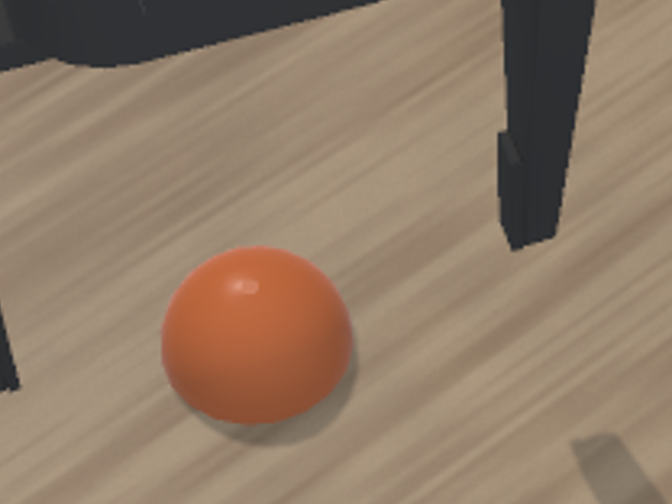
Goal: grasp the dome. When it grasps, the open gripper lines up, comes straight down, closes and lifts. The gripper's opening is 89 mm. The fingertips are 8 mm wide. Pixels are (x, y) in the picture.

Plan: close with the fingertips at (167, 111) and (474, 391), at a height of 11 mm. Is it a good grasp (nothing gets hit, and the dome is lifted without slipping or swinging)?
No.
